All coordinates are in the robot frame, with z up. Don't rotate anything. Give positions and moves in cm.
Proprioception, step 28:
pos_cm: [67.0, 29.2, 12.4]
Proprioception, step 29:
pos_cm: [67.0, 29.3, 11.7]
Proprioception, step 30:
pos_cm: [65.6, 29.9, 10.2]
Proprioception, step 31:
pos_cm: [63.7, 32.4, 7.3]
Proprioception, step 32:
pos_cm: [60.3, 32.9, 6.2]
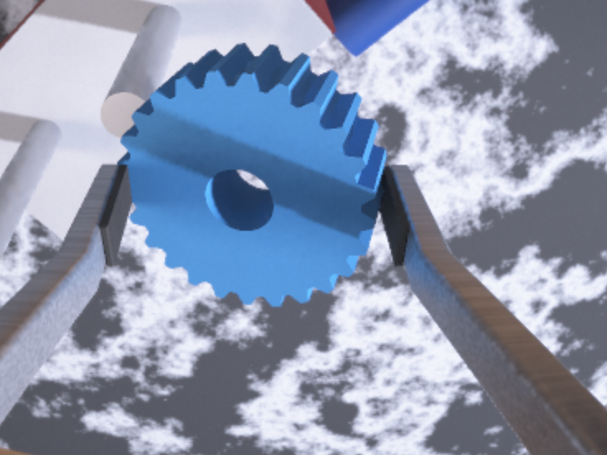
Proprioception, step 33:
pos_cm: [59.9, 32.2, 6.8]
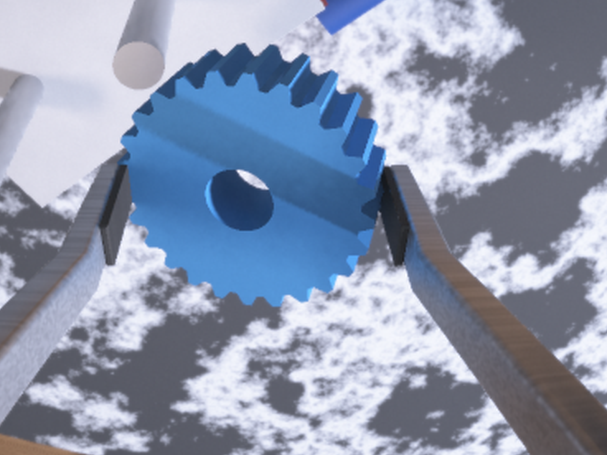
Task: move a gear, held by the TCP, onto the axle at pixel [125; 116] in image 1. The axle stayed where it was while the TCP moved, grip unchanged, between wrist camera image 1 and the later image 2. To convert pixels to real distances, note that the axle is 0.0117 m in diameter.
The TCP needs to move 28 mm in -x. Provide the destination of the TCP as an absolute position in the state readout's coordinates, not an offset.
[57.1, 32.2, 6.8]
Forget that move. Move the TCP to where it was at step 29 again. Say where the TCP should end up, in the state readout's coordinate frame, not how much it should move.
[67.0, 29.3, 11.7]
